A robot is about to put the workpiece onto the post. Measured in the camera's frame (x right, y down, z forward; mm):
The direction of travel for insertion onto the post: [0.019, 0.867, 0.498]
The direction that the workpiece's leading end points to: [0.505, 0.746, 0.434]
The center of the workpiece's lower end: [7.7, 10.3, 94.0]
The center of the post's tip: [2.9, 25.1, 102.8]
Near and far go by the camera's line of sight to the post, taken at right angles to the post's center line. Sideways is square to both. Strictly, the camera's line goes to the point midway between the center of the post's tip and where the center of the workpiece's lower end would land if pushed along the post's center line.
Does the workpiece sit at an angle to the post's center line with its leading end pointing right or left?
right
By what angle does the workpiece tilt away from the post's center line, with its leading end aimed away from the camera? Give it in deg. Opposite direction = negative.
2
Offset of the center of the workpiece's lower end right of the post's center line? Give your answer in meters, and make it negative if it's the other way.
0.005
